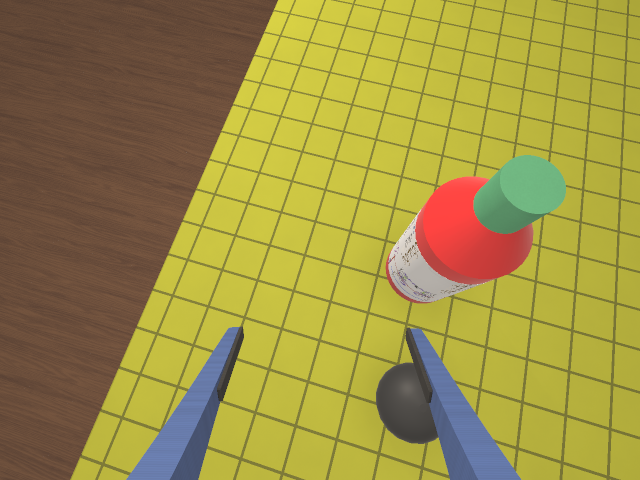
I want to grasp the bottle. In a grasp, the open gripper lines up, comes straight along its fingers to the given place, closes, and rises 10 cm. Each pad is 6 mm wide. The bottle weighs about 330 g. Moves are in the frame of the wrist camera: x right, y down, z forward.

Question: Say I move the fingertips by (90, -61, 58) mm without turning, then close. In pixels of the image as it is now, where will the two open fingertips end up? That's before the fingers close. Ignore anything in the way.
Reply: (409, 208) and (527, 208)

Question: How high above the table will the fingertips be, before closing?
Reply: 119 mm

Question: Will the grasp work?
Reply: Yes

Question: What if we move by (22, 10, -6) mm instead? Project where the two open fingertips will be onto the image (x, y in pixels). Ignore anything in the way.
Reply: (290, 357) and (459, 358)

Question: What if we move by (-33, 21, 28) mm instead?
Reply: (194, 356) and (331, 358)
